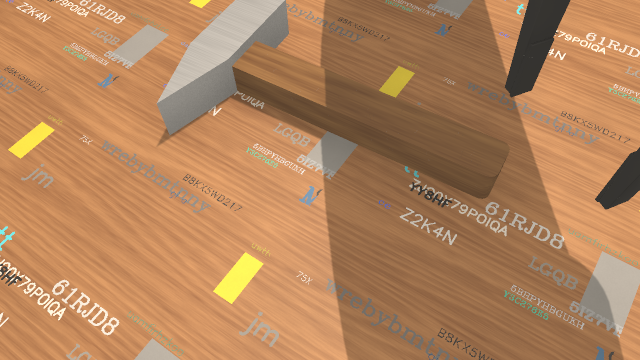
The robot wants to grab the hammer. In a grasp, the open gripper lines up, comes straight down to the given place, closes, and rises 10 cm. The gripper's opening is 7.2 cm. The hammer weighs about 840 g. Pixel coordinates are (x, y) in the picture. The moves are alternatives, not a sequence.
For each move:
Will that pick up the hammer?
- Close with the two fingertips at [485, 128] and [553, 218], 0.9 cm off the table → No.
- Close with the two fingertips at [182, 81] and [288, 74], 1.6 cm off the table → No.
